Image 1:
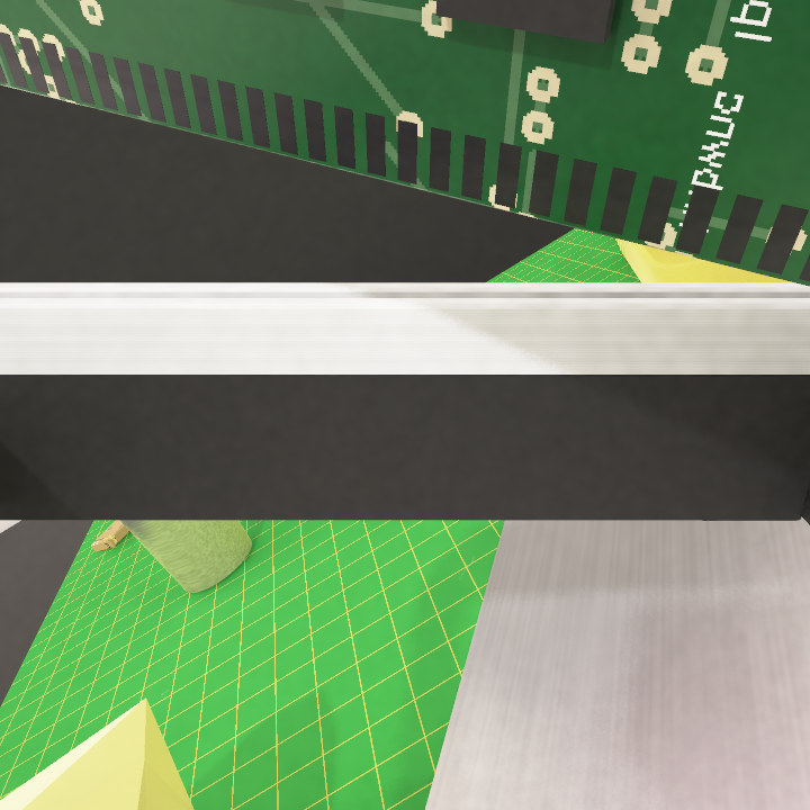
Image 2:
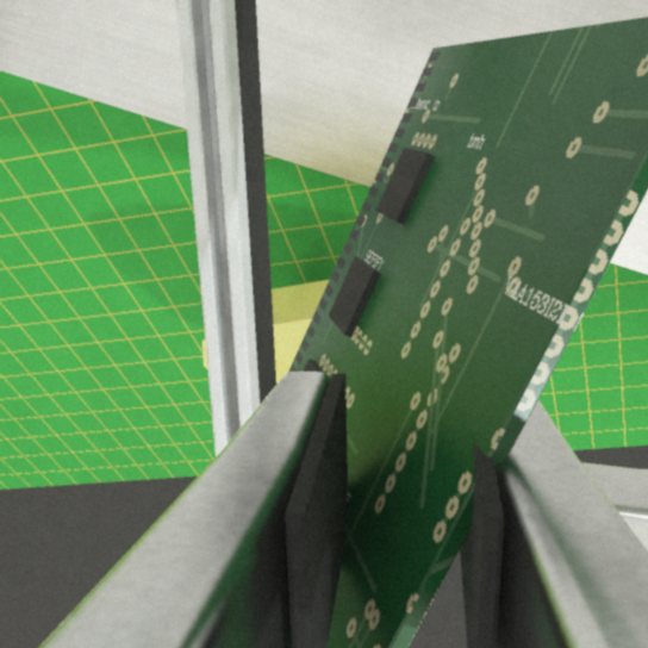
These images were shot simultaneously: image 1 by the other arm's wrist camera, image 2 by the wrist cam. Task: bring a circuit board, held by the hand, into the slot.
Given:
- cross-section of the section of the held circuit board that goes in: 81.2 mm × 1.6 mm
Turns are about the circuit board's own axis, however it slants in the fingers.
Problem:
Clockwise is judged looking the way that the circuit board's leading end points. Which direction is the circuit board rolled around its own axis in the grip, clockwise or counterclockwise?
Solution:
clockwise

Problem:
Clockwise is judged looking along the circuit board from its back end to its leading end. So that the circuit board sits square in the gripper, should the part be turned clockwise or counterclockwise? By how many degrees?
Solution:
counterclockwise, 26°

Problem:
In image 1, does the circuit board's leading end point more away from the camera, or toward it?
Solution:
away

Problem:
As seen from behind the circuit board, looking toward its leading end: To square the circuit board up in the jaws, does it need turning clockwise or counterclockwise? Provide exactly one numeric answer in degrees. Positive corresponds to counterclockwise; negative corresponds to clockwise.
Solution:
26

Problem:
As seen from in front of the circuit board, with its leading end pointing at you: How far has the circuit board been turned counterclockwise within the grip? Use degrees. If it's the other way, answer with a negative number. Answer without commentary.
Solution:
26
